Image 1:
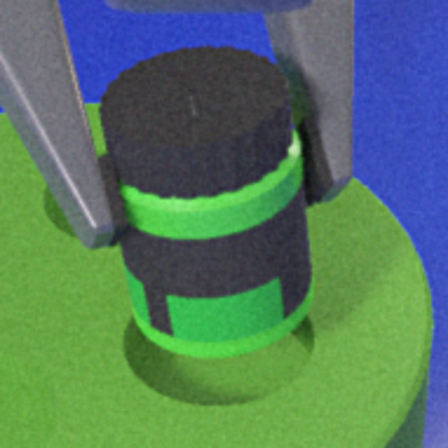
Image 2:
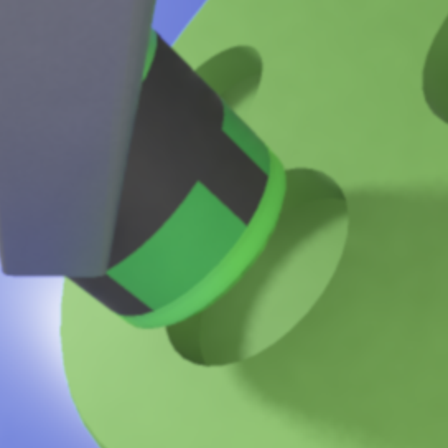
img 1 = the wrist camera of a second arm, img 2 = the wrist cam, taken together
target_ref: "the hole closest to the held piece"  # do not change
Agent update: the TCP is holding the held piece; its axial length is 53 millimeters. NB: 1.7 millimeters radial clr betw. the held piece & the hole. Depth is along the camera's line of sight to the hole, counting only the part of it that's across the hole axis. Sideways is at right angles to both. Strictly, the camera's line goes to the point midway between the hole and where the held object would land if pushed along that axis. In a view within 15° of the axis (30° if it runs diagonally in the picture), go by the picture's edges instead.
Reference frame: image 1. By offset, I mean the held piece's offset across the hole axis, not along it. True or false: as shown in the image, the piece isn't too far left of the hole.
True

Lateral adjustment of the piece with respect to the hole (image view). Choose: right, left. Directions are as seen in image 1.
Left

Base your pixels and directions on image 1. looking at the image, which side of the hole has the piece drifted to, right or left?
right

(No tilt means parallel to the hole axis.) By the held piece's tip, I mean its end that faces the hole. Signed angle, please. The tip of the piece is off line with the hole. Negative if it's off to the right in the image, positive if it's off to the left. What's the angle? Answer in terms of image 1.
-5°

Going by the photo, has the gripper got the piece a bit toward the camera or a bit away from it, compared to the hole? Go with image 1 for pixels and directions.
A bit toward the camera, 1.1 mm.

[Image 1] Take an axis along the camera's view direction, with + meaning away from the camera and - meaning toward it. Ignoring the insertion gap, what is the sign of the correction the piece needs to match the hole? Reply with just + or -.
+

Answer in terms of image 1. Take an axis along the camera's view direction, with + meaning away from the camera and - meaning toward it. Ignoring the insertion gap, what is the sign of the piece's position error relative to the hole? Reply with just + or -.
-
